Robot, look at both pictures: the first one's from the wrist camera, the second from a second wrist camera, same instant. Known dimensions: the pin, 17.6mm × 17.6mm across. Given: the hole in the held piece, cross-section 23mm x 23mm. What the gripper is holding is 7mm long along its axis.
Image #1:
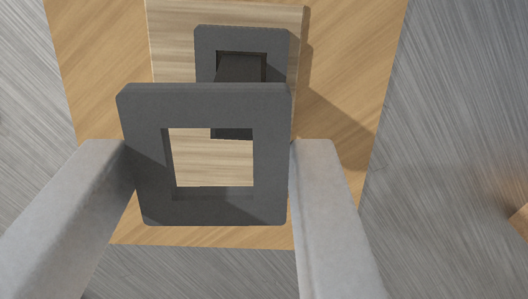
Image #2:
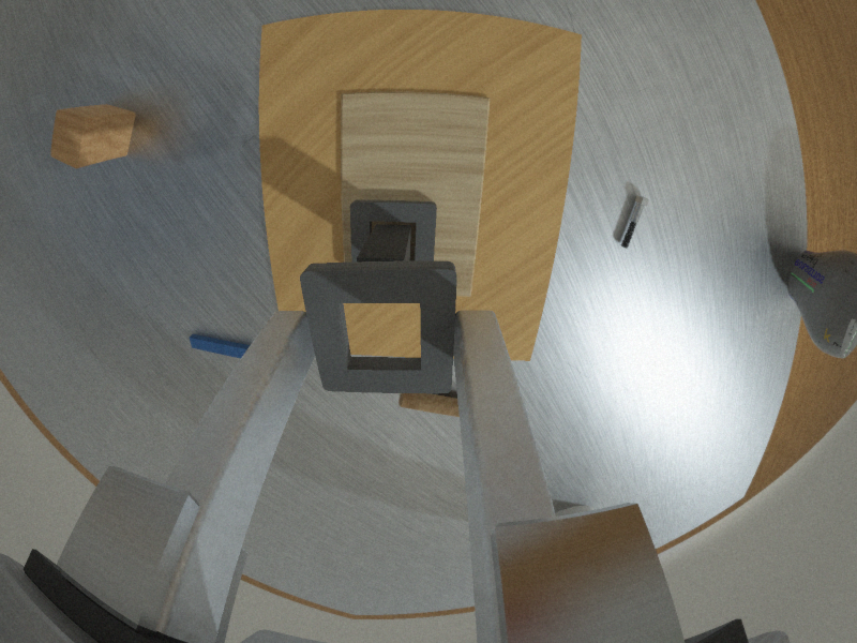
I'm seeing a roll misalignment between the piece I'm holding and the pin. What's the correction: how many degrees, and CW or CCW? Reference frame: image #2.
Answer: 3° CW
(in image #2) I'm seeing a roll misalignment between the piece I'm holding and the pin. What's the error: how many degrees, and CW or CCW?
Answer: 3° CCW
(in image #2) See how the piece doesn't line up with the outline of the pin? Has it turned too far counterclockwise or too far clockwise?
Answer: counterclockwise
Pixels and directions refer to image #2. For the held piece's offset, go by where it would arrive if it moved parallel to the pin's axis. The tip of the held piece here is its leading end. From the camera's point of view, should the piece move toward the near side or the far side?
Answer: Toward the near side.
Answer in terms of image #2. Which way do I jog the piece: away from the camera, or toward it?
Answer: toward
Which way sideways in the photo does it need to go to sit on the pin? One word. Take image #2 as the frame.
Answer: left
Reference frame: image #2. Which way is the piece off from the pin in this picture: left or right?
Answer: right
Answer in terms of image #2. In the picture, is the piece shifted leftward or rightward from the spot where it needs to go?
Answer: It's shifted rightward.
